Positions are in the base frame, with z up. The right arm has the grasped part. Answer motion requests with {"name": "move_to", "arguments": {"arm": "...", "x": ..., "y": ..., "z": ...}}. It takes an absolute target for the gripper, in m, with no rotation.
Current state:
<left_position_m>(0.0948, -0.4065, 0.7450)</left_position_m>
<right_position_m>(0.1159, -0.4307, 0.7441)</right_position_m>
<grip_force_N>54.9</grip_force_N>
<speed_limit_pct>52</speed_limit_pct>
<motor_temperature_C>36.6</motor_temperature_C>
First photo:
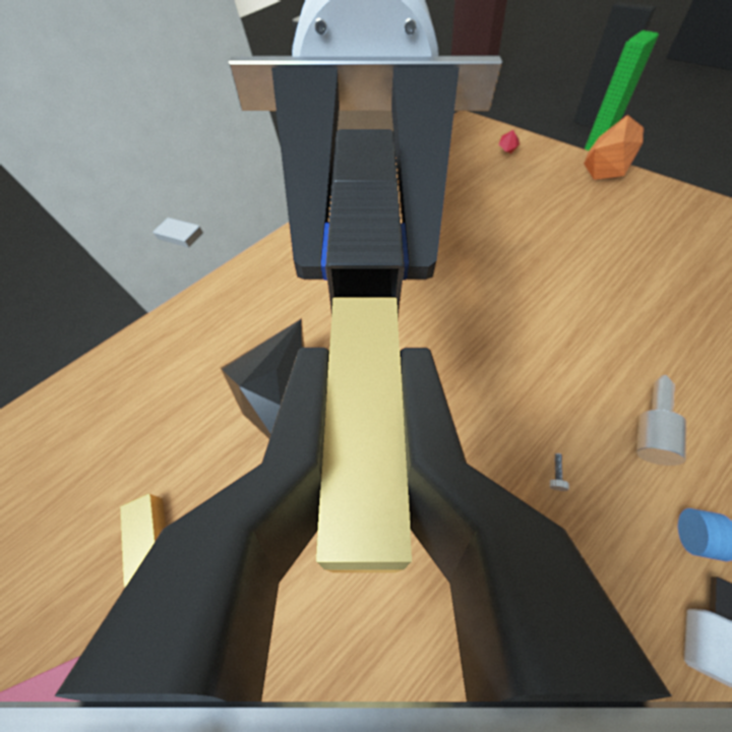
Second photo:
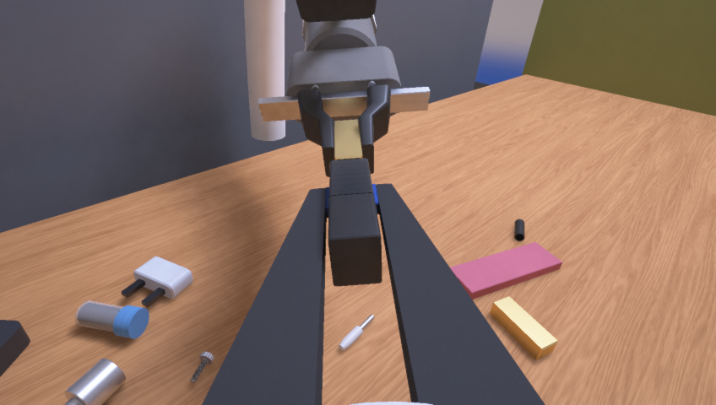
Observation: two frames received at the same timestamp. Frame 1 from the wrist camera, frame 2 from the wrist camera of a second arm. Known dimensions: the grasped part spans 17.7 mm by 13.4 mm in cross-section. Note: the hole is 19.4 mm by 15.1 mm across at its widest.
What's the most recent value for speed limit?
52%
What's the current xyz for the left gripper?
(0.0948, -0.4065, 0.7450)
